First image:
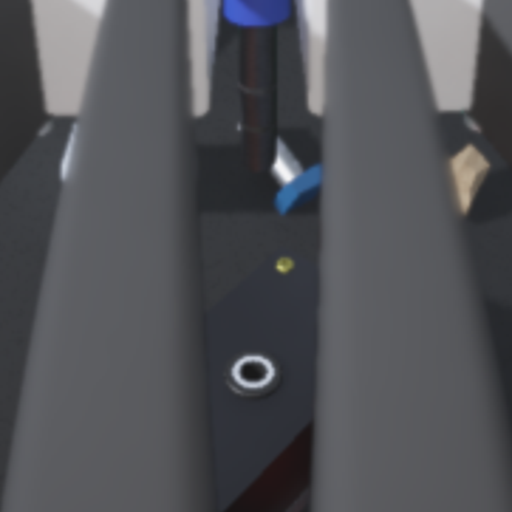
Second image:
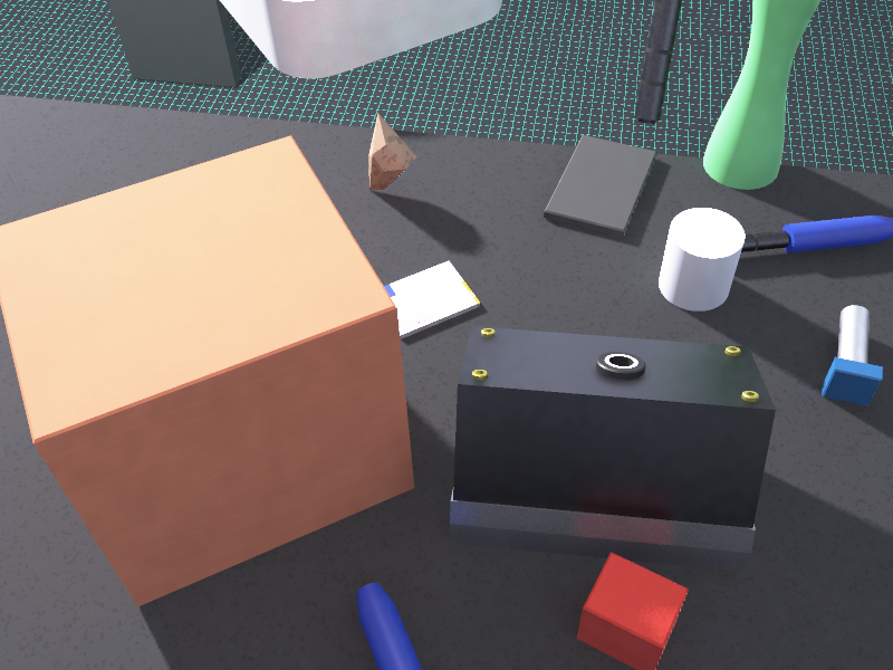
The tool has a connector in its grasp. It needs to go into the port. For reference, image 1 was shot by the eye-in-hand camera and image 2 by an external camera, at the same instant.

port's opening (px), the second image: [621, 361]
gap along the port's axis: 66.8 mm
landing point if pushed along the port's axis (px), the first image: [259, 379]
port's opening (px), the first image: [253, 371]
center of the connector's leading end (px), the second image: [646, 122]
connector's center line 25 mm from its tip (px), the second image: [665, 16]
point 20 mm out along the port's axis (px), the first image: [252, 319]
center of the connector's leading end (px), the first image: [259, 165]
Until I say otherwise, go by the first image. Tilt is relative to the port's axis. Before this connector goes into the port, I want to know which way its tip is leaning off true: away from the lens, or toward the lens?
Toward the lens
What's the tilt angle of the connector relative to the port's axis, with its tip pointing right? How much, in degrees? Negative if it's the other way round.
0
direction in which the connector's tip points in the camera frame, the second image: [-0.11, 0.93, 0.34]
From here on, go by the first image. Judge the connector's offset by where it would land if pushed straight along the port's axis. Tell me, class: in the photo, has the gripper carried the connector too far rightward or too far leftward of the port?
It has carried it too far rightward.
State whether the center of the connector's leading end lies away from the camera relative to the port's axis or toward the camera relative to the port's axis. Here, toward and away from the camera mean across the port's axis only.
toward
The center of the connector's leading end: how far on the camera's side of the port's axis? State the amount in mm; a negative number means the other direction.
2.3
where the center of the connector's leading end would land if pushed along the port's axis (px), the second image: [618, 365]
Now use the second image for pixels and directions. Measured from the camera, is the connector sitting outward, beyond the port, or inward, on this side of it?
Inward
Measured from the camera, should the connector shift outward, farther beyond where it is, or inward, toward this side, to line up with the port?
Outward
